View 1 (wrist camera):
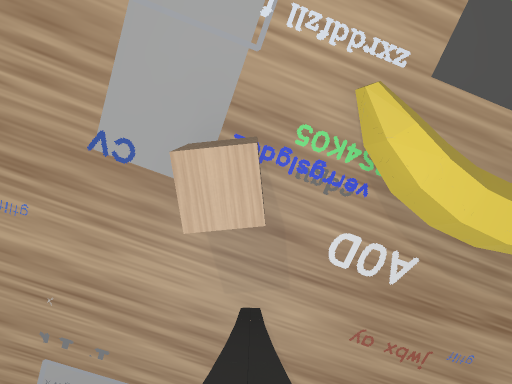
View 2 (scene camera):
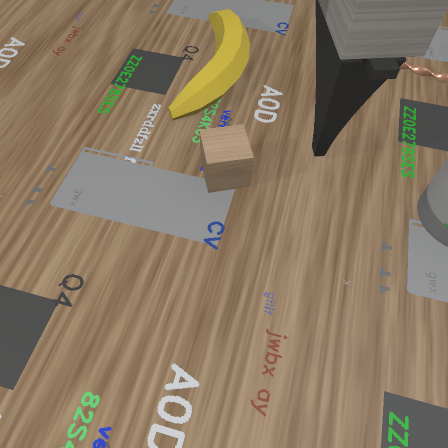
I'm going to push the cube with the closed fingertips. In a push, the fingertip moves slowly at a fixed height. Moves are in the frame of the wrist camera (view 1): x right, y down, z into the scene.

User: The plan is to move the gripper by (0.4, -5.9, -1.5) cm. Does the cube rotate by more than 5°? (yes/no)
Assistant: yes
